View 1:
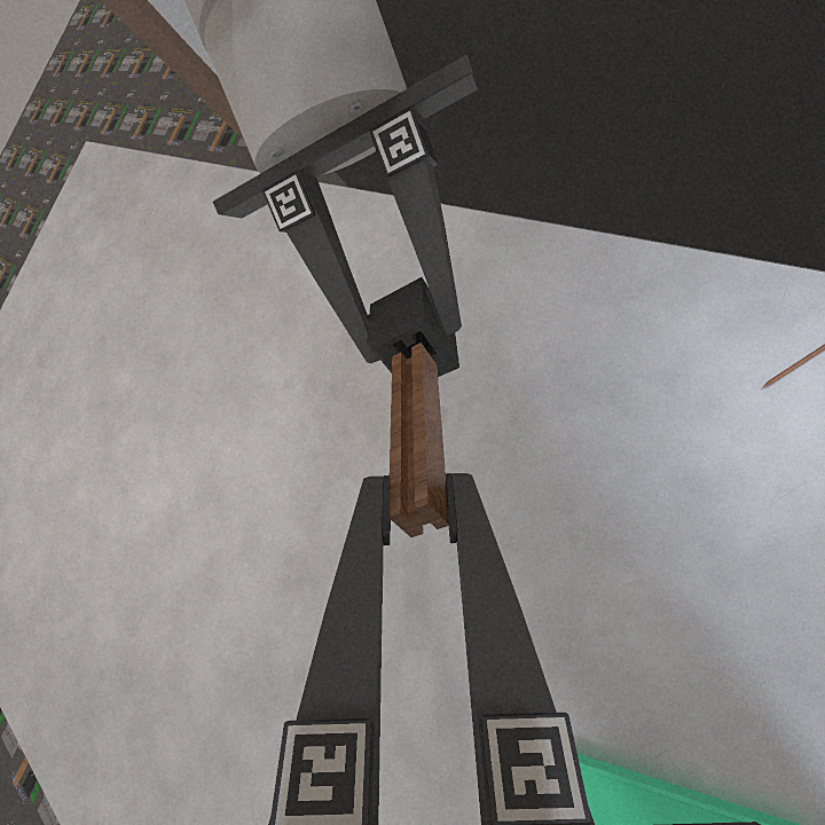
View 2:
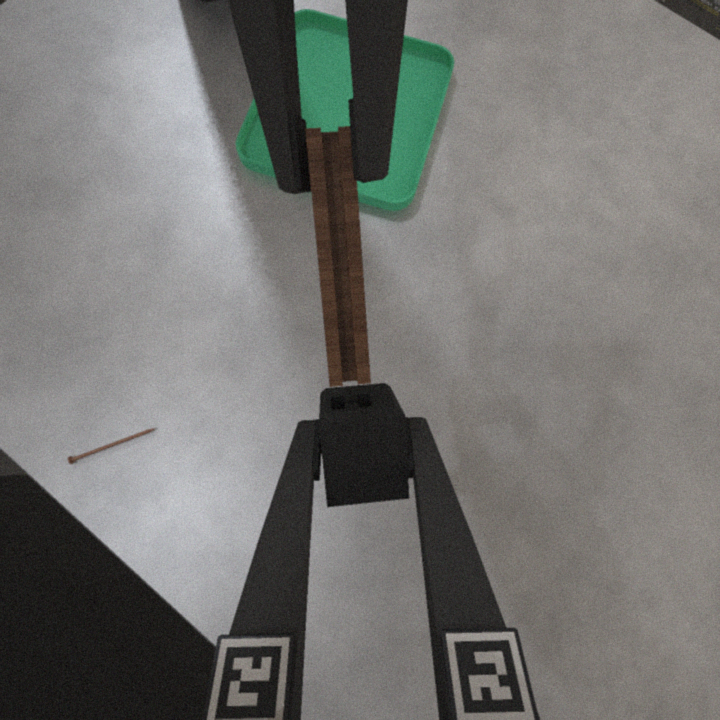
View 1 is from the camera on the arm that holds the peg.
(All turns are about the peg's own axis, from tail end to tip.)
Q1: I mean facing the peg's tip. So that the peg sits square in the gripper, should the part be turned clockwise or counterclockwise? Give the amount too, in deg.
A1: Counterclockwise, 29°

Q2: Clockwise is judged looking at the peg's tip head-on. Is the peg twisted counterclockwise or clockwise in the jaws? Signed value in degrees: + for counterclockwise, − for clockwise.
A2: -29

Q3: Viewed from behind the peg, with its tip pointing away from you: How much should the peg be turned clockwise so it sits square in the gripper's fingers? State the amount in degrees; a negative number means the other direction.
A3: 29

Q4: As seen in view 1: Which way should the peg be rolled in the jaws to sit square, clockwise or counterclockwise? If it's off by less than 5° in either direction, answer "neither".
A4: Clockwise
